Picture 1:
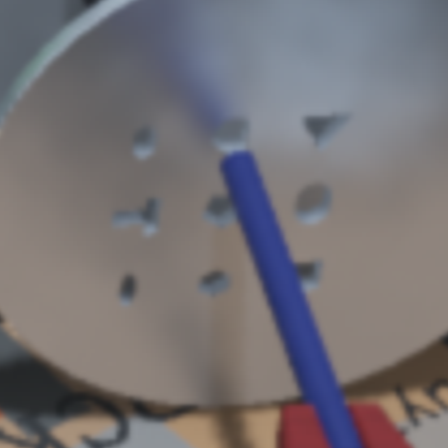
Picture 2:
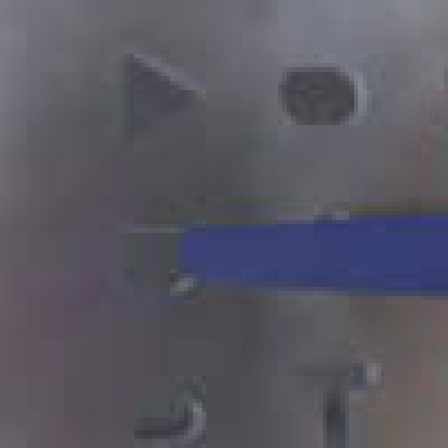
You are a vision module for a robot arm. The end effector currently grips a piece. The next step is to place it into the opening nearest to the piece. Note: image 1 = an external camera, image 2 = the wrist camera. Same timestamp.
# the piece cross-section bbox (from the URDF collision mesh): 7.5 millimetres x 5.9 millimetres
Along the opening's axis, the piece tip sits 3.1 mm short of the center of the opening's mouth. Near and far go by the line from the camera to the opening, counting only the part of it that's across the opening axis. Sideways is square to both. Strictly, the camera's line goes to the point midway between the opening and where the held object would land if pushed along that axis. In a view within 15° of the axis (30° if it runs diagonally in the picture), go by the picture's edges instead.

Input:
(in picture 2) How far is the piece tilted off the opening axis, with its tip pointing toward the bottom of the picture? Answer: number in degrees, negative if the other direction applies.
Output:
-2.4

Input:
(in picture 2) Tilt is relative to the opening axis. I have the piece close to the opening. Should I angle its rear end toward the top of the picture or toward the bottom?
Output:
Top

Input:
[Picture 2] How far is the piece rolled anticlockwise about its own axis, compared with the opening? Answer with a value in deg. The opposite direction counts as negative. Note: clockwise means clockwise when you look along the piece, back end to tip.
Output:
-1.6

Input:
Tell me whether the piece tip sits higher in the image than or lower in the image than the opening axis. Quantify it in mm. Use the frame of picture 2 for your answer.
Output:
higher, 1 mm

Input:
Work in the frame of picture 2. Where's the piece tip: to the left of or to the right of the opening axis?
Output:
right

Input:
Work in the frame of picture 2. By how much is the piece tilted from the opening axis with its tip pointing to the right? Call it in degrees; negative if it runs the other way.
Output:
-1.3

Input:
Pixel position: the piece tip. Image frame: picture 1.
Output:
(238, 163)

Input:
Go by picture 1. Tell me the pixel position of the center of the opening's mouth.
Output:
(235, 135)

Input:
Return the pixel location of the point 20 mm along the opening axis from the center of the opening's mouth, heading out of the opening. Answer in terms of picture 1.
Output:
(265, 202)

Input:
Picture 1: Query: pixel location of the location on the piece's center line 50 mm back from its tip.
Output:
(305, 345)

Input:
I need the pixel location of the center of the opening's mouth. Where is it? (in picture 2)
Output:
(160, 255)

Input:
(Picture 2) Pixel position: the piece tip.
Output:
(211, 250)

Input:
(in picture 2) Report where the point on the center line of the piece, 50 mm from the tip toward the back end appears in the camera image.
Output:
(399, 246)

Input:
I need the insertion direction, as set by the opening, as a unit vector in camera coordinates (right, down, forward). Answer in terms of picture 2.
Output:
[-0.45, 0.04, 0.89]

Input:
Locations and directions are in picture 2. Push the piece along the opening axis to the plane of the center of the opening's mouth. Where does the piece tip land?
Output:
(203, 251)

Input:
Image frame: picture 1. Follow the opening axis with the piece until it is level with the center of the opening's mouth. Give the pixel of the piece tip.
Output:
(234, 153)
